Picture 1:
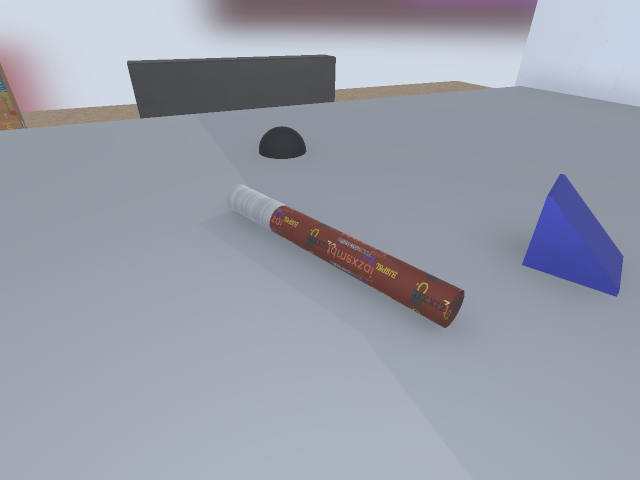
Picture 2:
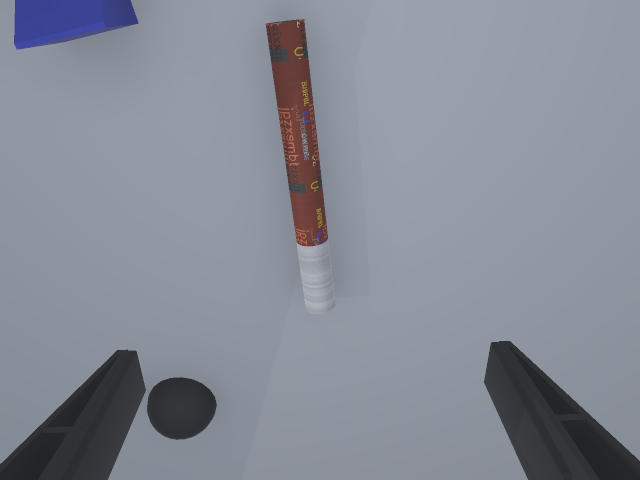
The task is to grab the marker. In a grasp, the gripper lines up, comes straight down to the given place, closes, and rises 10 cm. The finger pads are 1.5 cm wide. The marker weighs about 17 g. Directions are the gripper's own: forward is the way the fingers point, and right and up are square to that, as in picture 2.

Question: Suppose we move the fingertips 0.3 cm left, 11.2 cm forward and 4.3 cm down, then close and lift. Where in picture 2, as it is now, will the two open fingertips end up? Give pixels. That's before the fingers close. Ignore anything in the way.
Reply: (218, 288) and (400, 284)

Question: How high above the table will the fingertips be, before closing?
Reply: 0.7 cm

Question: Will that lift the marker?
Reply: Yes.

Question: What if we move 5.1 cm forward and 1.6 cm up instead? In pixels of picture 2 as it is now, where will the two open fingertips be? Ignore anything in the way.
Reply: (178, 237) and (446, 231)

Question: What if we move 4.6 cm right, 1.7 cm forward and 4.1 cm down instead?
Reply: (309, 424) and (584, 417)

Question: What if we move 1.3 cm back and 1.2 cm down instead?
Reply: (134, 440) and (496, 431)

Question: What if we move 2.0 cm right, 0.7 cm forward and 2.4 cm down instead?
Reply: (225, 412) and (530, 405)

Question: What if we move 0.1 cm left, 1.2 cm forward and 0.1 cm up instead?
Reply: (152, 341) and (472, 334)

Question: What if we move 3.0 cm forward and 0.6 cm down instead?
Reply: (173, 323) and (455, 317)

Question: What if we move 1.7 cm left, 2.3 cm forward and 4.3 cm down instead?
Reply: (135, 420) and (402, 413)

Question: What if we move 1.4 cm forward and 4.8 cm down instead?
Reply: (179, 448) and (454, 441)
